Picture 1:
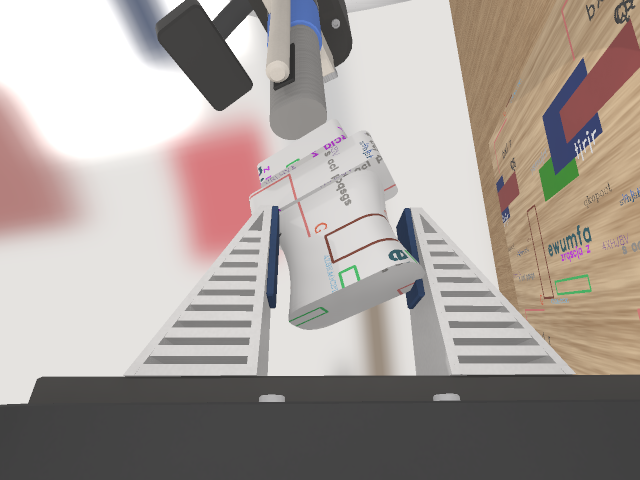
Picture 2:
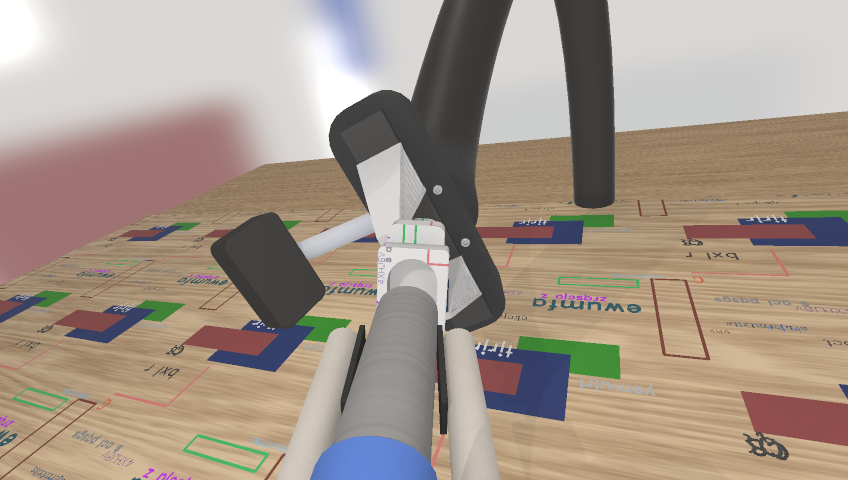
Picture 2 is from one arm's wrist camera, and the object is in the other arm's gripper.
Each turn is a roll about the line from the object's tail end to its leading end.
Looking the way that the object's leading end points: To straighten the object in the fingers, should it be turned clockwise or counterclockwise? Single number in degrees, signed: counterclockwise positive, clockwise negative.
-30
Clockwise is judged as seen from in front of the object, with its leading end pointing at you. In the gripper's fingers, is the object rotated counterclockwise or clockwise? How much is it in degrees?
30 degrees clockwise
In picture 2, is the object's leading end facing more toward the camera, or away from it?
toward
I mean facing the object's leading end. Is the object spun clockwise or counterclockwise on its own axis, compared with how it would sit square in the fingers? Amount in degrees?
30 degrees clockwise
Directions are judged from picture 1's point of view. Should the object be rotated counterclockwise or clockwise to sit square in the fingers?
clockwise
